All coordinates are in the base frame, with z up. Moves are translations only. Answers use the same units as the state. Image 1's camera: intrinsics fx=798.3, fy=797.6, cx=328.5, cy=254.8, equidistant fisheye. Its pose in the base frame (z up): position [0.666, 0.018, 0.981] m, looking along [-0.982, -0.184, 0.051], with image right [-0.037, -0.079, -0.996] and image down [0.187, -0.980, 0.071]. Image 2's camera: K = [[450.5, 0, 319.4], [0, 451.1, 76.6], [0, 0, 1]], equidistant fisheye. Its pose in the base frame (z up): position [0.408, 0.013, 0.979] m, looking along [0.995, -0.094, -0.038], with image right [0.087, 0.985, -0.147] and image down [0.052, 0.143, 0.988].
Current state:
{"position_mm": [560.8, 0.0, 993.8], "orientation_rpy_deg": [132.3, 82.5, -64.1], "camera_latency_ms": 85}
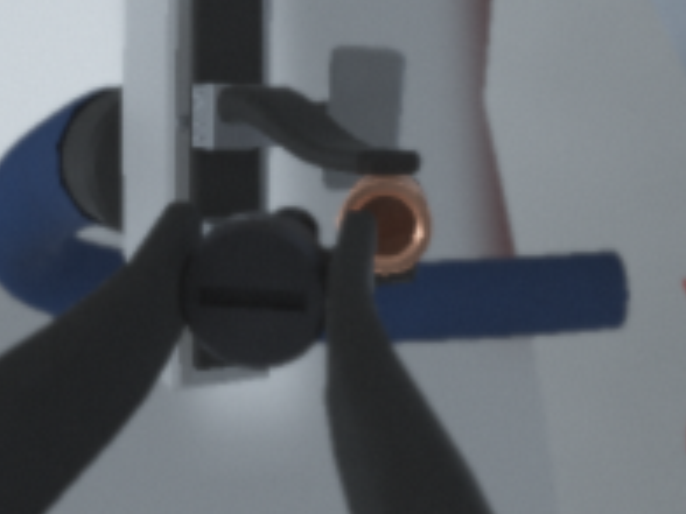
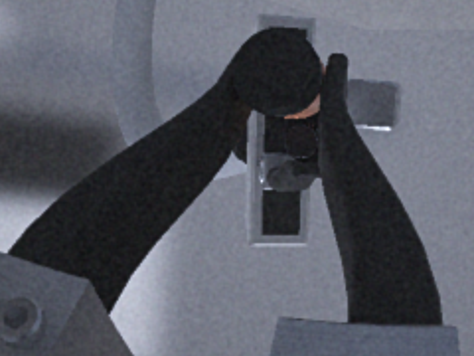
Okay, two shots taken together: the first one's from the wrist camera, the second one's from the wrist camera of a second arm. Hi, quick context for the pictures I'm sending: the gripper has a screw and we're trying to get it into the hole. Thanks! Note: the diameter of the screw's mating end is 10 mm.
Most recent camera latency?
85 ms
